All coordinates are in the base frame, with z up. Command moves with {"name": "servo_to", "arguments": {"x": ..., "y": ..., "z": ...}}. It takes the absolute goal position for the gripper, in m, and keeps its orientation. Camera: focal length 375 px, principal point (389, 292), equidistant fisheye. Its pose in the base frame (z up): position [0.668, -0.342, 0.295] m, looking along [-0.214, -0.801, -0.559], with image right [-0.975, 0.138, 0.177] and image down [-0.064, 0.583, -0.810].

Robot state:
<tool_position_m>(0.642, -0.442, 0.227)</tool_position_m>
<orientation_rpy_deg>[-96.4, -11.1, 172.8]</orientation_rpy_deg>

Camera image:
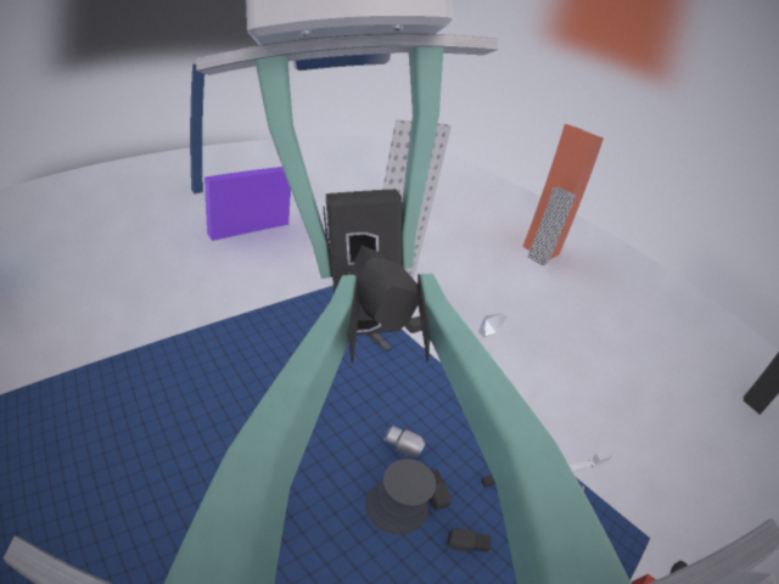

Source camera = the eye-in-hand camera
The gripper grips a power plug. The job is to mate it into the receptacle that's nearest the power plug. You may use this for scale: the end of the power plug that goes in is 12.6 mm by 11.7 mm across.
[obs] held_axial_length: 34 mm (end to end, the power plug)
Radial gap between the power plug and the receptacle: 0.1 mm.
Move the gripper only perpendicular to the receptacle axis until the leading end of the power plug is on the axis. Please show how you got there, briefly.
Now at (0.642, -0.442, 0.227)
Move by (0.000, 0.000, -0.002)
x: 0.642 + 0.000 = 0.642
y: -0.442 + 0.000 = -0.442
z: 0.227 - 0.002 = 0.225
So: {"name": "servo_to", "arguments": {"x": 0.642, "y": -0.442, "z": 0.225}}
